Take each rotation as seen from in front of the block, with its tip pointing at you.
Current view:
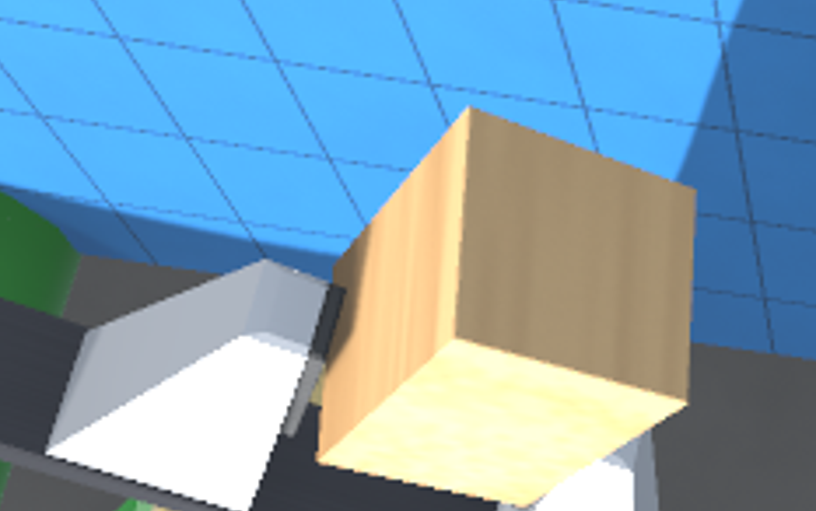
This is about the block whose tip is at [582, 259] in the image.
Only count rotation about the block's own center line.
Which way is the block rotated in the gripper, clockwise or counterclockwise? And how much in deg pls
Counterclockwise, 10°
